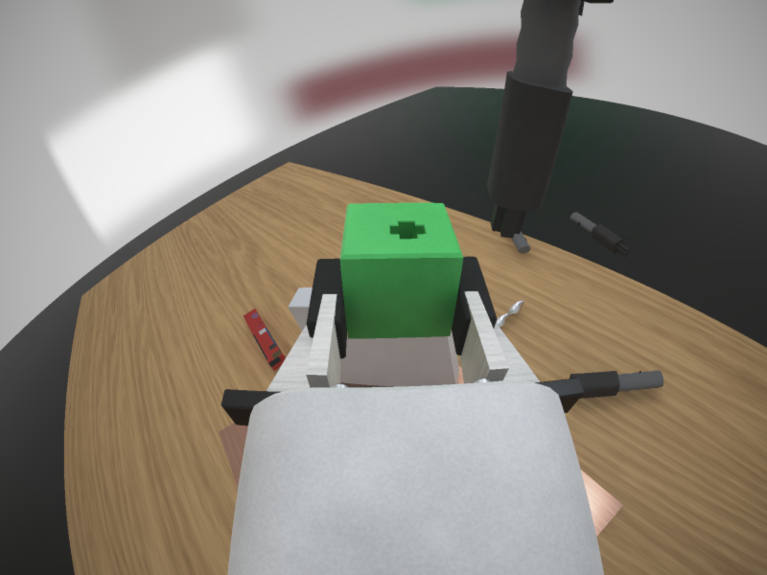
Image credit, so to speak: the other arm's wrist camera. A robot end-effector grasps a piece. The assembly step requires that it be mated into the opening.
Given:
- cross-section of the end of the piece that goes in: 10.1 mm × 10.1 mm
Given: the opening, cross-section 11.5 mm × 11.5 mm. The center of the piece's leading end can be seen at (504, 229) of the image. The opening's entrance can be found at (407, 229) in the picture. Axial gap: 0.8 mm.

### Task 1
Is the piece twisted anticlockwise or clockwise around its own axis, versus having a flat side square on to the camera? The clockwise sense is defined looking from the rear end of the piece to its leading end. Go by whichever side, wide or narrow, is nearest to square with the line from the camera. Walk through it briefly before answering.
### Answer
Across its leading end, its midline runs from (491, 227) to (517, 230)
Square to the camera, that would run from (491, 225) to (518, 233)
So it's rolled about 17° anticlockwise
Final answer: anticlockwise
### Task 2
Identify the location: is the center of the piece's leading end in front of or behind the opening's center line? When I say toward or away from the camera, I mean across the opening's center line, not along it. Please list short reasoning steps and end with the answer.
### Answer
Leading end at (504, 229), opening at (407, 229)
Gap along the axis ≈ 0.8 mm
Pushed straight in, it lands at (504, 230)
Its miss has a component of 11.5 px away from the viewer
Scale that way ≈ 1.46 px/mm
Offset = 11.5 / 1.46 = 7.9 mm
Final answer: behind
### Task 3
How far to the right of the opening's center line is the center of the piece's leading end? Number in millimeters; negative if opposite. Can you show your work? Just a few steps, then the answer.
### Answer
Leading end at (504, 229), opening at (407, 229)
Gap along the axis ≈ 0.8 mm
Pushed straight in, it lands at (504, 230)
Its miss has a component of 96.9 px to the right
Scale that way ≈ 2.96 px/mm
Offset = 96.9 / 2.96 = 32.7 mm
Final answer: 32.7
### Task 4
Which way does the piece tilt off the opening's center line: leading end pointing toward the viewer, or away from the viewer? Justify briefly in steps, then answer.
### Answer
If it were straight, the piece would be seen about 62° from end-on
It's seen about 56° from end-on
Its rear end leans 62 - 56 = 6° toward the viewer, so its leading end points away from the viewer
Final answer: away
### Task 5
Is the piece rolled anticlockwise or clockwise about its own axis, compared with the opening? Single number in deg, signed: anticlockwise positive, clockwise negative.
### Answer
-8
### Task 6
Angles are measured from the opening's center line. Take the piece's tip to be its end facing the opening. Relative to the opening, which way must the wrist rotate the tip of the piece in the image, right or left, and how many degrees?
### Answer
Right, 2 degrees
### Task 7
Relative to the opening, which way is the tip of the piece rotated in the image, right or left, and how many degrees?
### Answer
Left, 2 degrees
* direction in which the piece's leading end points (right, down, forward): [-0.01, 0.69, 0.72]
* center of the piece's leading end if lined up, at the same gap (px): (407, 227)
